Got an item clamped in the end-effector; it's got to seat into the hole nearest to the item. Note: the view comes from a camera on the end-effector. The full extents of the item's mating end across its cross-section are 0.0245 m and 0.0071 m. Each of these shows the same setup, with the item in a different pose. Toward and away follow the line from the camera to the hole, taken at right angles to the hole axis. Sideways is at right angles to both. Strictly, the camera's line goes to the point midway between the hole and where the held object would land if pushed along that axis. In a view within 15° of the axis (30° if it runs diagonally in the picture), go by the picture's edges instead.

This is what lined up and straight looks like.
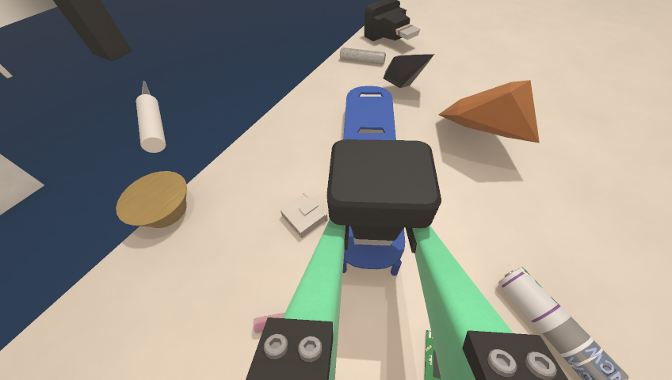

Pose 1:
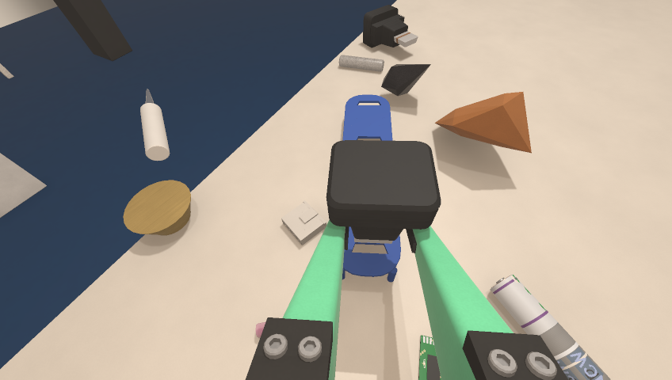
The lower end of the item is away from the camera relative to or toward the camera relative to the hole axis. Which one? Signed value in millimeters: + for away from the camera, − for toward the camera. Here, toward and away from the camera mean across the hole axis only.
2
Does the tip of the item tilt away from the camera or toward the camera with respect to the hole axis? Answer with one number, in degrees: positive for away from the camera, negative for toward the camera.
1
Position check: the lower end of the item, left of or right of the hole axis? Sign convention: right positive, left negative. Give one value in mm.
1
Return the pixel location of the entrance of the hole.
(369, 247)

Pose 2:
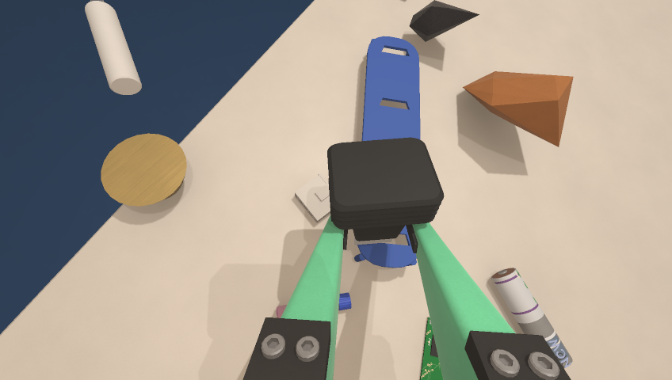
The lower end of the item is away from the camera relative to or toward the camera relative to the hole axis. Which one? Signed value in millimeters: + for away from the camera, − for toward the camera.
-14
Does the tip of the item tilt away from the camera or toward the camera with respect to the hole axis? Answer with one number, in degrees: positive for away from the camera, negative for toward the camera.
0
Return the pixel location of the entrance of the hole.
(392, 238)

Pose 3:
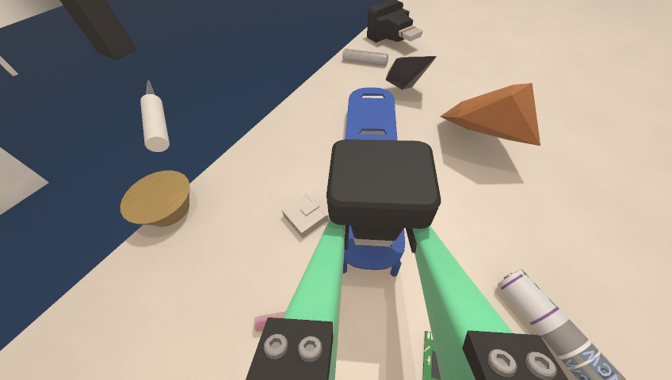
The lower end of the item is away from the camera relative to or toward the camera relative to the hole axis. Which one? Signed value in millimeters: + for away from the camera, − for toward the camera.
0
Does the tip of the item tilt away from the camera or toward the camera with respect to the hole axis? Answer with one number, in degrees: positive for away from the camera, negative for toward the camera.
0
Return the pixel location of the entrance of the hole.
(372, 240)
